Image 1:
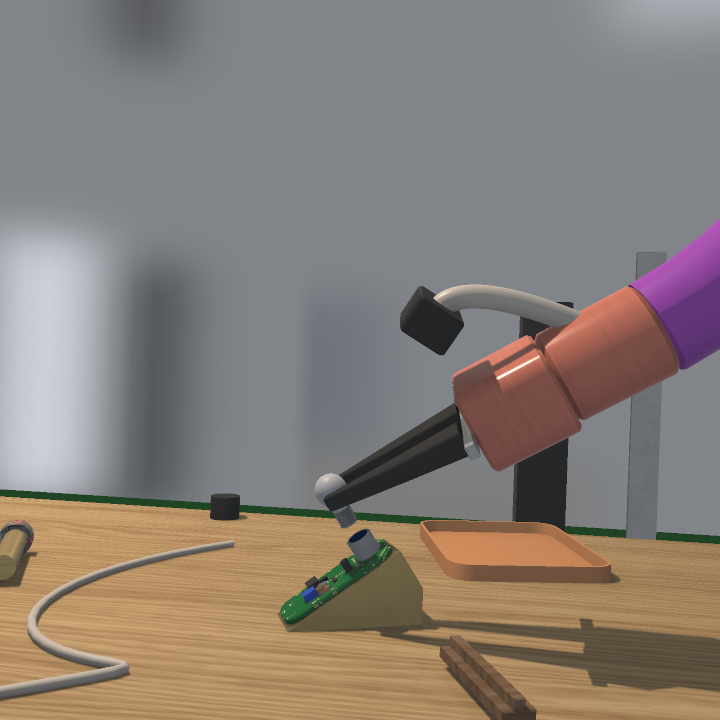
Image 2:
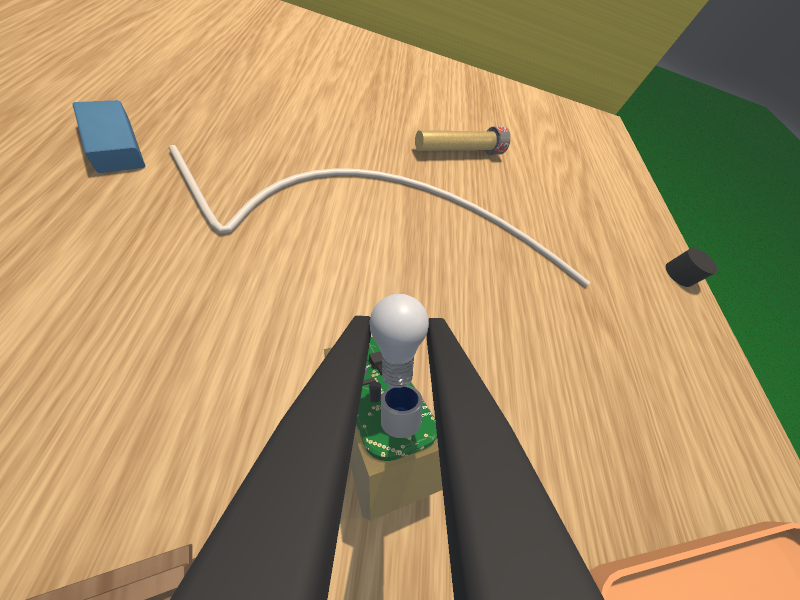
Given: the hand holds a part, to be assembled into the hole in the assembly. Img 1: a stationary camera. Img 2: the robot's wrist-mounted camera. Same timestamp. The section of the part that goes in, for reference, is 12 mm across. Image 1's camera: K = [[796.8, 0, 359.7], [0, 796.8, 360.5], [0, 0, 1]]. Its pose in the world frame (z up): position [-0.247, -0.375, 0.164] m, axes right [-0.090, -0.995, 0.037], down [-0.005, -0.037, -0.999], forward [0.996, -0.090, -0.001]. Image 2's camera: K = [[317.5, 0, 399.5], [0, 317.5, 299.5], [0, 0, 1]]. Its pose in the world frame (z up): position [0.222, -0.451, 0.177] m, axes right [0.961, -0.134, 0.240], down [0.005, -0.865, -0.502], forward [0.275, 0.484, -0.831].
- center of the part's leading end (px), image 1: (349, 523)
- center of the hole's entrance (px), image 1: (358, 536)
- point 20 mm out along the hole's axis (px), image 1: (342, 510)
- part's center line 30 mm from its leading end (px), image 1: (327, 483)
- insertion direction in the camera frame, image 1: [0.50, 0.85, 0.15]
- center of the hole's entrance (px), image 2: (401, 398)
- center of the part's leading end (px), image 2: (397, 377)
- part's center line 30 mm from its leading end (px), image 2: (399, 310)
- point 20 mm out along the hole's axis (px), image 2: (403, 358)
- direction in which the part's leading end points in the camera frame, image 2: [-0.03, 0.87, 0.50]
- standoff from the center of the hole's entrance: 10.8 mm
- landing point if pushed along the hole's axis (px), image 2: (396, 398)
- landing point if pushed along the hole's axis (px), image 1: (357, 537)
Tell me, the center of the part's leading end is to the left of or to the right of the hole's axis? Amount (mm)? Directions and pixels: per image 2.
left, 1.9 mm
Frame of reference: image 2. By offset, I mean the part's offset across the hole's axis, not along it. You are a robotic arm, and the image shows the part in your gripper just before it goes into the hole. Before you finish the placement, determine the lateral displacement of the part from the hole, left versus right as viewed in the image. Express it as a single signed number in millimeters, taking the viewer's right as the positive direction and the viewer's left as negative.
-1.9 mm
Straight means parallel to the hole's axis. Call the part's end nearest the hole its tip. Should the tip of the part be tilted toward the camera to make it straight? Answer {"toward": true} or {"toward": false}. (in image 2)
{"toward": true}
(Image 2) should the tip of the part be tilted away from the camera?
no
